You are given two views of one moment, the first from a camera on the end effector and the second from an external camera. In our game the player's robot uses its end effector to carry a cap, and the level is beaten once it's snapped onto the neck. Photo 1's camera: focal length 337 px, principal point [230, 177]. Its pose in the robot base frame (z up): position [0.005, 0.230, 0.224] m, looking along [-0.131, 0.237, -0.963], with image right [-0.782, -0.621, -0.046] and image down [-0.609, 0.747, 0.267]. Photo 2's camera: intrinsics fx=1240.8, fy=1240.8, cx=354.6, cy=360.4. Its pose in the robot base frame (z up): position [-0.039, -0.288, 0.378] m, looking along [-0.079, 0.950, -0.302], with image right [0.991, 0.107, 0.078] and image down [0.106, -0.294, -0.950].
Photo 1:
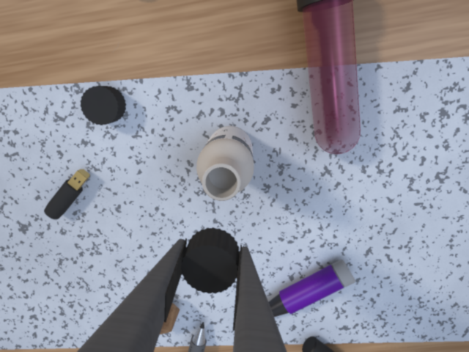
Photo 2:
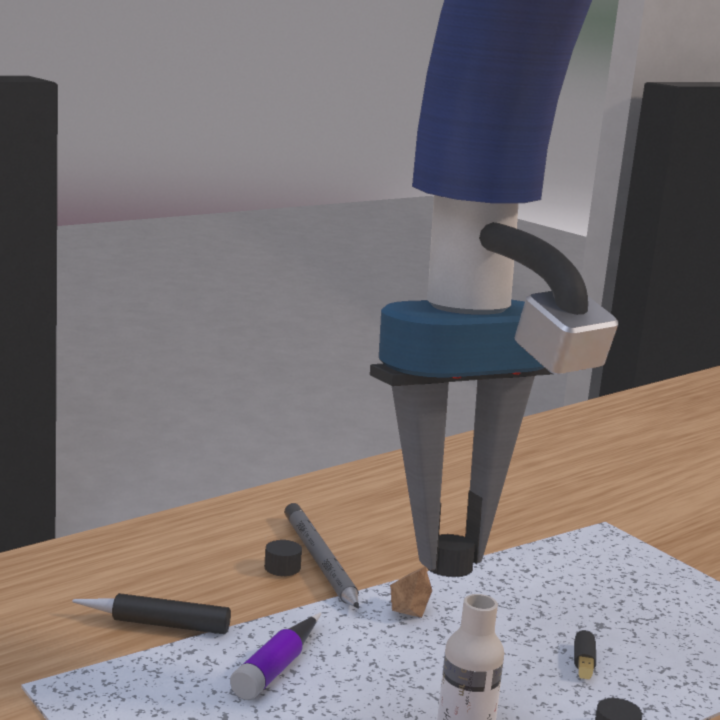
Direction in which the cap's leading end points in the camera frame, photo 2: [-0.05, 0.97, 0.22]
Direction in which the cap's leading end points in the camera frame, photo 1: [0.07, -0.35, 0.93]
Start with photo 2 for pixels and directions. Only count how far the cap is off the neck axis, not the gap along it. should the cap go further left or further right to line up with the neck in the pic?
further right
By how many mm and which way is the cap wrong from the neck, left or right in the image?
17.6 mm left
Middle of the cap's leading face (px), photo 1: [213, 250]
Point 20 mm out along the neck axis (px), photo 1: [217, 197]
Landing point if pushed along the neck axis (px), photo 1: [213, 248]
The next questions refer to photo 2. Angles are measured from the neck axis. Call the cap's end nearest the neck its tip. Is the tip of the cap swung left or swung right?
It's swung right.
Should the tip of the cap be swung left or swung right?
It should be swung left.
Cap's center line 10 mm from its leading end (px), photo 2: [450, 550]
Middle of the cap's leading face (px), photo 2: [449, 568]
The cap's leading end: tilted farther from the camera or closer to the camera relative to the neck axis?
Closer
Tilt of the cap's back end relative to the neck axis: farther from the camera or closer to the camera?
Farther
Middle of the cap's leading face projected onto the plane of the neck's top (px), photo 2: [449, 573]
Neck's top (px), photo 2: [480, 601]
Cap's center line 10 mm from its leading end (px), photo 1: [210, 263]
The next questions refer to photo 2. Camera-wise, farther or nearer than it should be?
Farther
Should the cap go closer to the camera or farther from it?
Closer
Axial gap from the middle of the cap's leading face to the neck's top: 2.7 mm
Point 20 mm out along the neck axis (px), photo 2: [485, 565]
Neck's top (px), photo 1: [221, 182]
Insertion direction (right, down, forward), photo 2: [-0.08, 0.95, 0.30]
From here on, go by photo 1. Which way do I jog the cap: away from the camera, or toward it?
toward
